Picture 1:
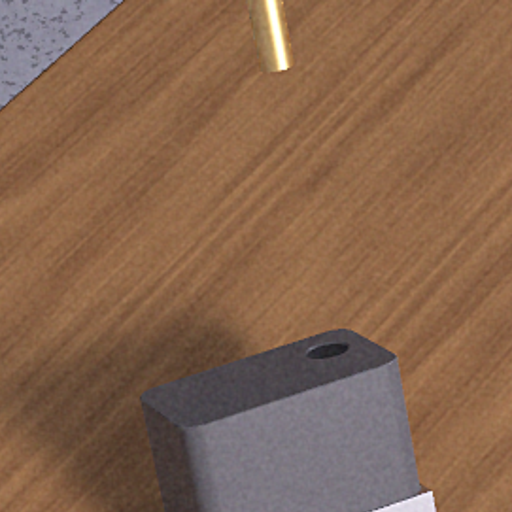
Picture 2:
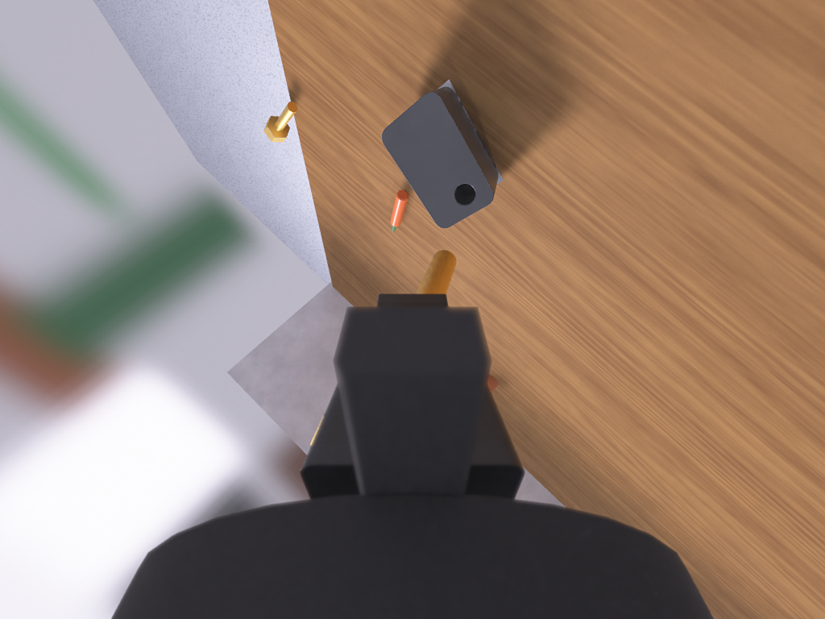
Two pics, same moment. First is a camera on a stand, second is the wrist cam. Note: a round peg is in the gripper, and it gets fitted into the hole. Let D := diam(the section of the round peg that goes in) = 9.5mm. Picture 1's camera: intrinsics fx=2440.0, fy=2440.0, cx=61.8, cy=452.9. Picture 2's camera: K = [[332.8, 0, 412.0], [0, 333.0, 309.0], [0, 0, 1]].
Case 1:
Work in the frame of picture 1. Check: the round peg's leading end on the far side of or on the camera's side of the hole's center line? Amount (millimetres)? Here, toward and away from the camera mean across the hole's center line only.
far side, 3.4 mm
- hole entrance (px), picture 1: (327, 350)
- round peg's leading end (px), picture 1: (277, 67)
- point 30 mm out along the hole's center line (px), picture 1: (308, 249)
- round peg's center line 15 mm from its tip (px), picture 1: (266, 13)
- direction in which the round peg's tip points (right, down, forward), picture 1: [0.21, 0.91, 0.35]
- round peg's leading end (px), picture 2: (444, 261)
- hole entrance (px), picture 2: (464, 194)
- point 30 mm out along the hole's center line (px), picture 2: (456, 213)
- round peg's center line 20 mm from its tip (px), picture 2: (433, 288)
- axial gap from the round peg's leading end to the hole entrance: 81.3 mm
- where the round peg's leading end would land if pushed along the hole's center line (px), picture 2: (470, 195)
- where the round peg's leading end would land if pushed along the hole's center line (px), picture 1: (329, 345)
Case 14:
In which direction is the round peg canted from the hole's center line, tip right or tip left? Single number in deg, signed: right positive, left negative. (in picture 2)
0
